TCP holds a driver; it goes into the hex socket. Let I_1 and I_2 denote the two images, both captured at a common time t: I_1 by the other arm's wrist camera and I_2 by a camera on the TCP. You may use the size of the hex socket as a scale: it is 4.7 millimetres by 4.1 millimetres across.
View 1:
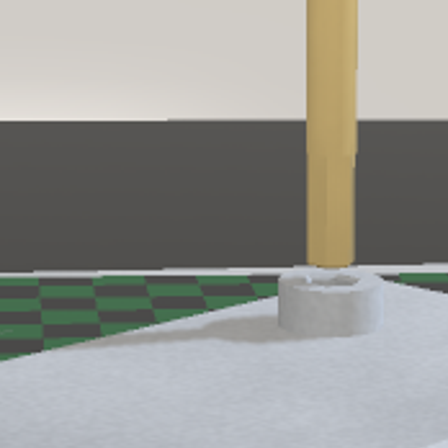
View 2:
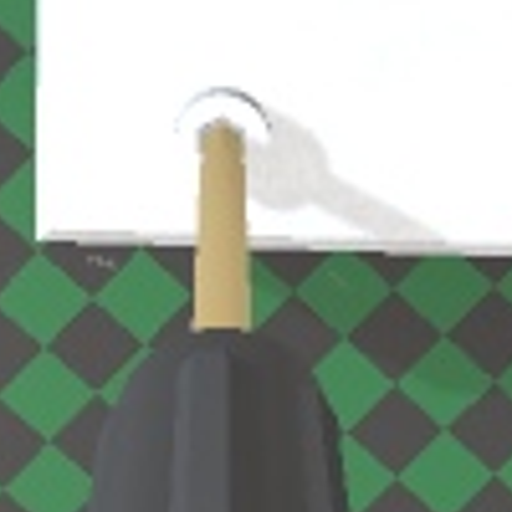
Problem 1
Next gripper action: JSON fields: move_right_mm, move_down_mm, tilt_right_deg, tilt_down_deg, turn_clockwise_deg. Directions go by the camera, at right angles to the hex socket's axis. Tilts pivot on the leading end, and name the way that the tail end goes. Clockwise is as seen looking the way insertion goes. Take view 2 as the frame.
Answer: {"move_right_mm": 0.0, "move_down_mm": 0.0, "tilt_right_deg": 0, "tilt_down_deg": 0, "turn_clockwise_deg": 0}
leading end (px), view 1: (330, 264)
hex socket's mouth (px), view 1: (331, 279)
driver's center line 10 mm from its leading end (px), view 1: (331, 152)
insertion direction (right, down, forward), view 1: [-0.04, 0.93, 0.37]
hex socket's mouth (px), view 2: (221, 141)
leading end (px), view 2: (222, 145)
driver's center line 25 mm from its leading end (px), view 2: (222, 208)
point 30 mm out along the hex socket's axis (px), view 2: (221, 218)
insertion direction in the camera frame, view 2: [-0.02, -0.26, 0.96]
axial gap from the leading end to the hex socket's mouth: 1 mm
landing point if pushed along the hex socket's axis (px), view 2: (222, 141)
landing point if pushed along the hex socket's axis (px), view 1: (330, 279)
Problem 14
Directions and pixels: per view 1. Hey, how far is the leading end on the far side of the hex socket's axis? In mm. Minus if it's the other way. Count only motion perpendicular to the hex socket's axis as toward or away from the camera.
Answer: 0
